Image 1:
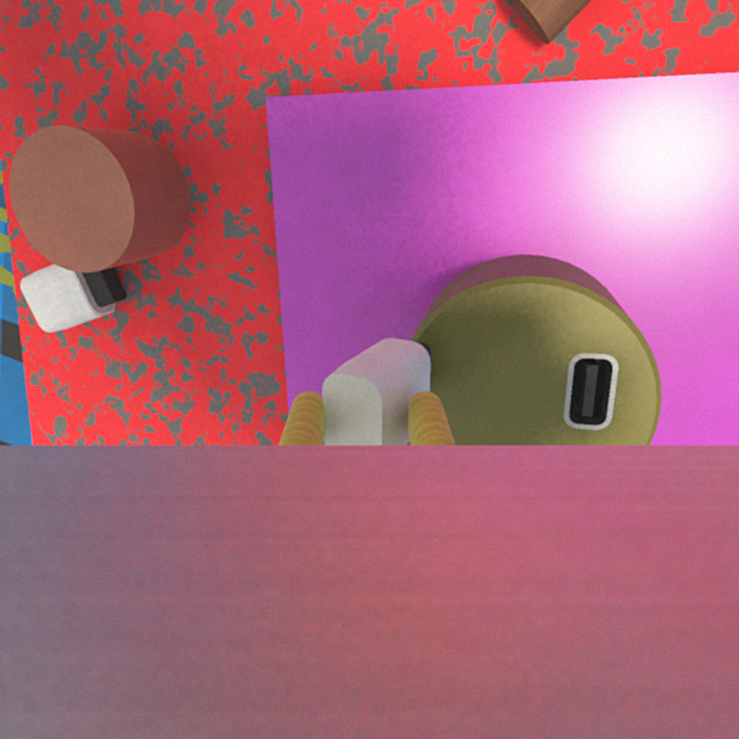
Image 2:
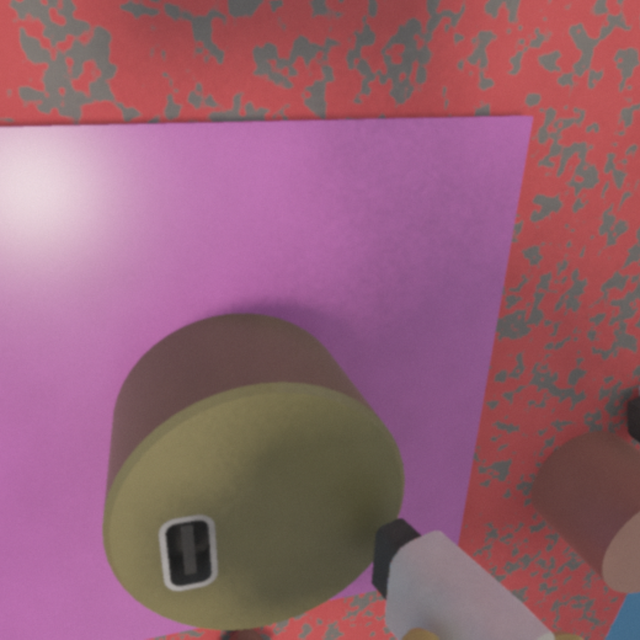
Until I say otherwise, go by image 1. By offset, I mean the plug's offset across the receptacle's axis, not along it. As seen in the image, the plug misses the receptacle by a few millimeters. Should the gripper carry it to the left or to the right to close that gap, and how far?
To the right, 40 mm
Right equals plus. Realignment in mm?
40 mm
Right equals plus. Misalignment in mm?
-40 mm
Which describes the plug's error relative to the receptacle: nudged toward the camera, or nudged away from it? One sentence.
It's nudged toward the camera.
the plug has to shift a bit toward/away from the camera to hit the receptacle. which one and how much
away, 5 mm
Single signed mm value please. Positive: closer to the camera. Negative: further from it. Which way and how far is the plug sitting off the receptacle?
5
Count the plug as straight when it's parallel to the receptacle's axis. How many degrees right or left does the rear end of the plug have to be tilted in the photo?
15° right.
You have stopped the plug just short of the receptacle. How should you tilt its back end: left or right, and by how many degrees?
Right, 15°
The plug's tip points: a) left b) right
b
